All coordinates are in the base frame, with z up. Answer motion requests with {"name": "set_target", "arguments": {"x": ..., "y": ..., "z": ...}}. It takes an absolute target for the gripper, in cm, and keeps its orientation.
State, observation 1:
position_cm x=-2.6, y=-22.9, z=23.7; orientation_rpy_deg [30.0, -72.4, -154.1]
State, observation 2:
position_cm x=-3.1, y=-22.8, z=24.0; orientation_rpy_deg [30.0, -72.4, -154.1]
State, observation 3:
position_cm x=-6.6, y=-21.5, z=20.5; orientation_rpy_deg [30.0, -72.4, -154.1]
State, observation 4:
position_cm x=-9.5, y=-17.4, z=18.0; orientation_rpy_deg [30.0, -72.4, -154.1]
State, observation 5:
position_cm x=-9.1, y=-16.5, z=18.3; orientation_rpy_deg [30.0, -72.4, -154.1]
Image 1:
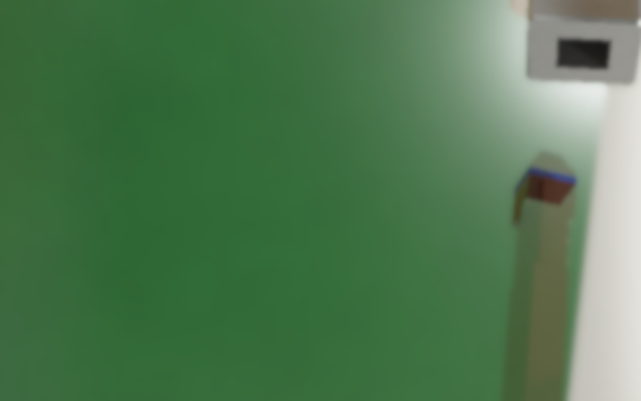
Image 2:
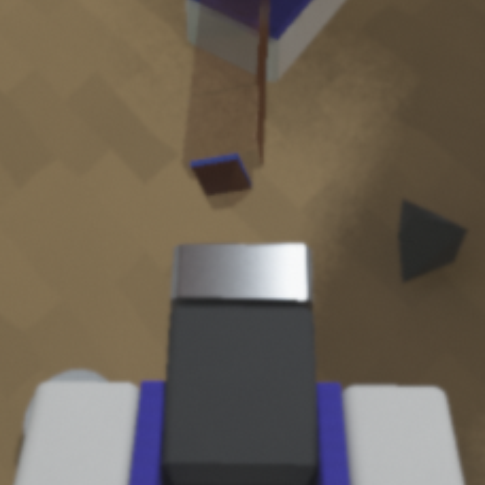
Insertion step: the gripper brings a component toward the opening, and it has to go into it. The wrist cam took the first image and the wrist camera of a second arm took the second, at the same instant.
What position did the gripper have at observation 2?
x=-3.1, y=-22.8, z=24.0
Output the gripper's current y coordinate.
-16.5
